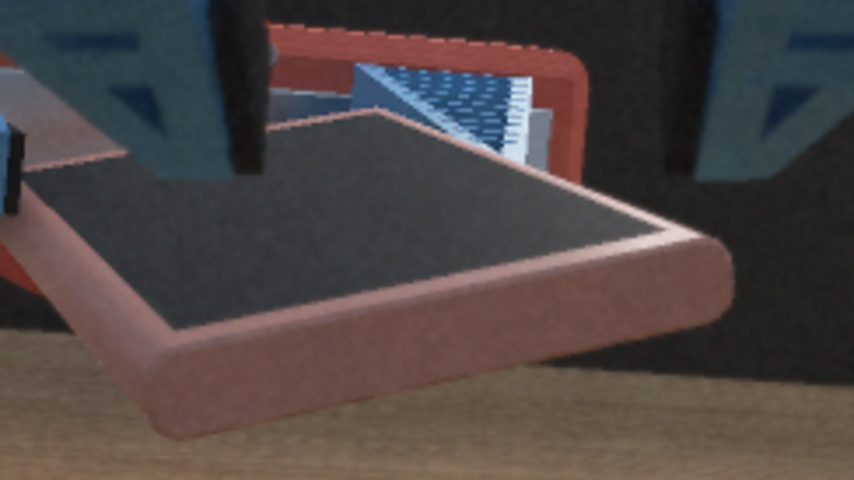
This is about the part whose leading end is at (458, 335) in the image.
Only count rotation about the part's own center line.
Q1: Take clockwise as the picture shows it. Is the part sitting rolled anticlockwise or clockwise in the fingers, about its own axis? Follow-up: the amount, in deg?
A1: 13 degrees anticlockwise
